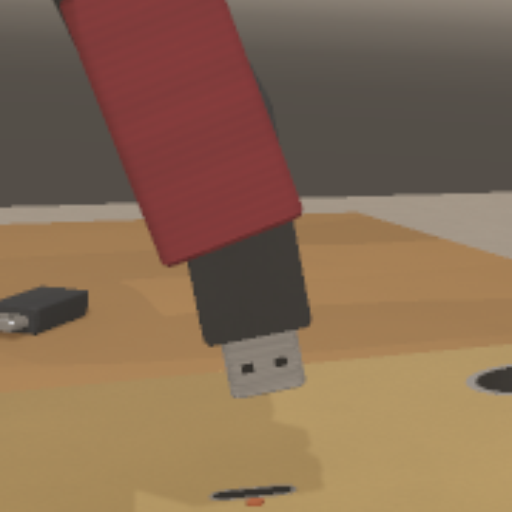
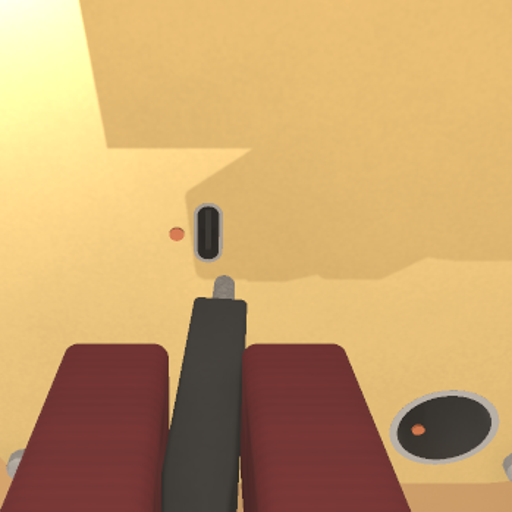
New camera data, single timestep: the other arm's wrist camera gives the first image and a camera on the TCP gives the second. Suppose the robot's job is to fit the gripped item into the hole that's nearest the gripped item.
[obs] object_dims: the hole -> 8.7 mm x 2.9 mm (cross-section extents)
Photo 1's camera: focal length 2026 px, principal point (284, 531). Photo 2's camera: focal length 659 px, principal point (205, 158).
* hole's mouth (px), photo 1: (252, 492)
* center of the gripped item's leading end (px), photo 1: (268, 390)
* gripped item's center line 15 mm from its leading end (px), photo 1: (243, 258)
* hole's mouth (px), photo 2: (208, 233)
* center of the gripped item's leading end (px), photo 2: (224, 303)
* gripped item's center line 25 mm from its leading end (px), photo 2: (205, 468)
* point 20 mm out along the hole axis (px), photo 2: (208, 339)
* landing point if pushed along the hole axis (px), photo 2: (222, 250)
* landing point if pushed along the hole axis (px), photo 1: (277, 485)
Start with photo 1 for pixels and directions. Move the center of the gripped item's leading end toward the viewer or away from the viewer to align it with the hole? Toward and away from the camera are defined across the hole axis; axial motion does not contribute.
toward
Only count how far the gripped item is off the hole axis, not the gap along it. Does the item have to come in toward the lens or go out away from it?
in
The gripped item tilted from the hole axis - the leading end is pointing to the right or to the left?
right
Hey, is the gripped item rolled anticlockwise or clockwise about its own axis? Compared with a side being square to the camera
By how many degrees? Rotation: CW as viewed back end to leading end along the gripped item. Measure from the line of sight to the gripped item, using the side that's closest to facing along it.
anticlockwise, 1°
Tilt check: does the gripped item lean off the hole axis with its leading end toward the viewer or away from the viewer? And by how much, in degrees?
away, 6°
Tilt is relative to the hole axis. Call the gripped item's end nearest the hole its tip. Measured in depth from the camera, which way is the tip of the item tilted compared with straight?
Away from the camera
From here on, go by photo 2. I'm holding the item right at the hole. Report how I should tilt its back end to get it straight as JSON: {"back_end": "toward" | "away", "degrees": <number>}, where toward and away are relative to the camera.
{"back_end": "away", "degrees": 6}
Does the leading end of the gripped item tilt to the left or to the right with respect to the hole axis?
right
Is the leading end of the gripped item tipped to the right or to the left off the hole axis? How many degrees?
right, 5°
